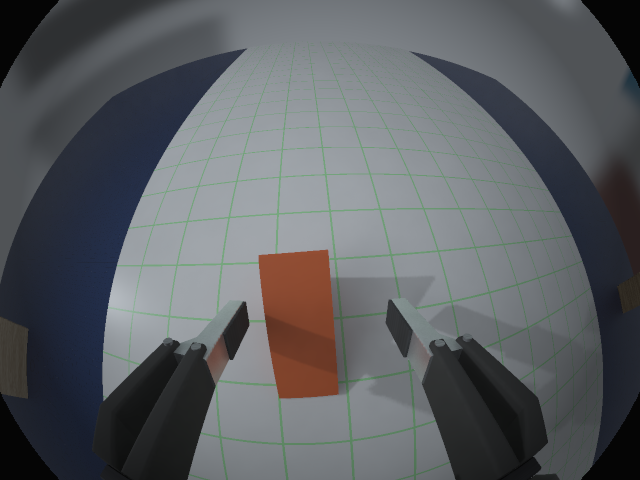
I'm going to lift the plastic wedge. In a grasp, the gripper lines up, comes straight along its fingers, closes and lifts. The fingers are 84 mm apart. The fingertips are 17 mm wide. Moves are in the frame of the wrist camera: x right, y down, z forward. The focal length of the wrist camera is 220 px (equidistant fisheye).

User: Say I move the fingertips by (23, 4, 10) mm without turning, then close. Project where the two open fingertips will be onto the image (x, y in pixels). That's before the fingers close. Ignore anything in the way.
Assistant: (288, 315) and (414, 309)

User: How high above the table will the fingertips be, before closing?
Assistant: 14 mm

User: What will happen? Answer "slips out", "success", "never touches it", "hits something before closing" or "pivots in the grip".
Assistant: hits something before closing

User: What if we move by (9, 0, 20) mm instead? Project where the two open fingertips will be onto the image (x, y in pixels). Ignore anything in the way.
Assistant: (269, 304) and (390, 301)

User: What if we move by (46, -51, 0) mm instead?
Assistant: (323, 227) and (453, 227)
